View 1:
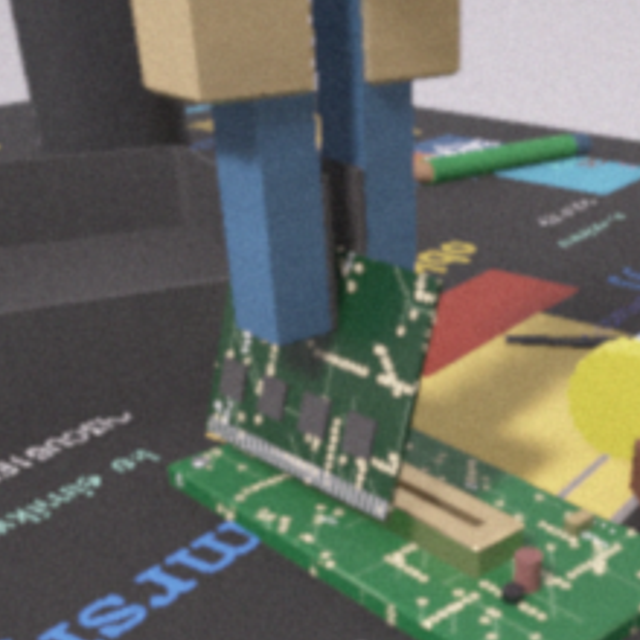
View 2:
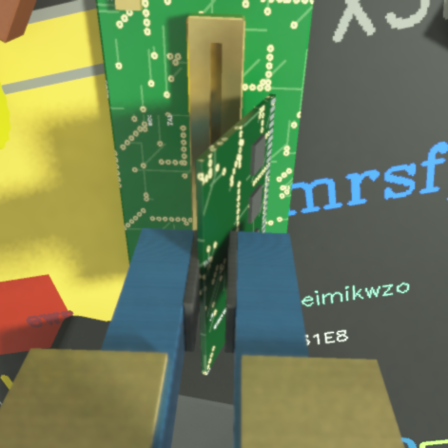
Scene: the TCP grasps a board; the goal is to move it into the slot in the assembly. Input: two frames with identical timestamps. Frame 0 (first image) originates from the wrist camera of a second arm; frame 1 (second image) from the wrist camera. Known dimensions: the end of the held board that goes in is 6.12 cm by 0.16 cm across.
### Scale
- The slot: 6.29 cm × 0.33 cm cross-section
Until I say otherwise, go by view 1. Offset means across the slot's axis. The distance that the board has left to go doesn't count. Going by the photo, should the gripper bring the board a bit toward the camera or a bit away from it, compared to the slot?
A bit away from the camera, 1.3 mm.

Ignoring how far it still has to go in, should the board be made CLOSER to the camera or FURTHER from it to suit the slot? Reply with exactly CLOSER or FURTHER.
FURTHER

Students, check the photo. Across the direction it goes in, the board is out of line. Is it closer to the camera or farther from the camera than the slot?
Closer

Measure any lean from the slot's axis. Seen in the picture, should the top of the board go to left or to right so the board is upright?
left

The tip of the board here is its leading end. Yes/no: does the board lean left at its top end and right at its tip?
no

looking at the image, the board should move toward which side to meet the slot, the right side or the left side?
the right side

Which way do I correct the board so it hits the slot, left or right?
right

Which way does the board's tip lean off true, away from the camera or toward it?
Toward
